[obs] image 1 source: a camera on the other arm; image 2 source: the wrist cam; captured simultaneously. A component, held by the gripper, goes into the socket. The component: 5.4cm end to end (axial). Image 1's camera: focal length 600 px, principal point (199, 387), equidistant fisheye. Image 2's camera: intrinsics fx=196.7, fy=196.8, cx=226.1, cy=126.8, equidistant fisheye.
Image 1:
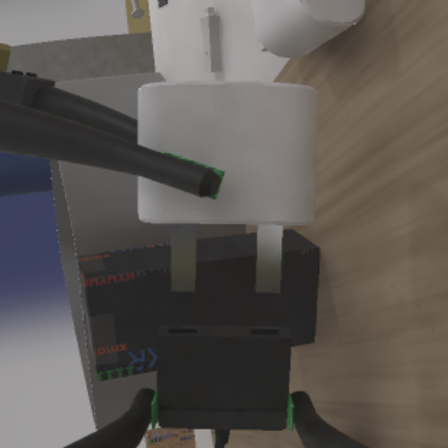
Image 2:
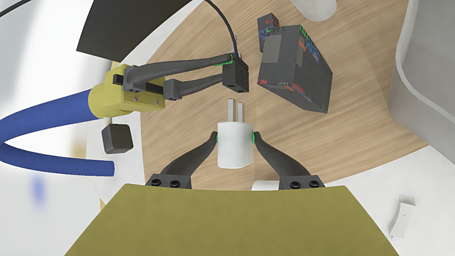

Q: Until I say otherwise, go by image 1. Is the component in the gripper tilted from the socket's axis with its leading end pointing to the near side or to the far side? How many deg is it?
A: 0 degrees
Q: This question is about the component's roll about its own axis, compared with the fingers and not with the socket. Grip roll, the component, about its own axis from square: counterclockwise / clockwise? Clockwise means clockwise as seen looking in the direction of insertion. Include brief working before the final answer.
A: Across its leading end, its midline runs from (171, 291) to (279, 293)
Square in the fingers, that would run from (177, 288) to (277, 297)
So it's rolled about 21° counterclockwise
=> counterclockwise
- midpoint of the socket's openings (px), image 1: (224, 331)
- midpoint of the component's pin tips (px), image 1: (225, 292)
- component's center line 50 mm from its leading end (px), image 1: (227, 100)
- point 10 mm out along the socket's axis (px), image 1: (224, 294)
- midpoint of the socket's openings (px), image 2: (236, 88)
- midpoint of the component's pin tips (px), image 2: (236, 101)
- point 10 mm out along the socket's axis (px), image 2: (236, 100)
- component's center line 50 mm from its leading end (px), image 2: (236, 160)
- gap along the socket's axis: 10.6 mm
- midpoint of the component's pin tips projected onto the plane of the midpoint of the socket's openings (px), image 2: (236, 88)
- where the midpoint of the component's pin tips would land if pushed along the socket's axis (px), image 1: (225, 331)
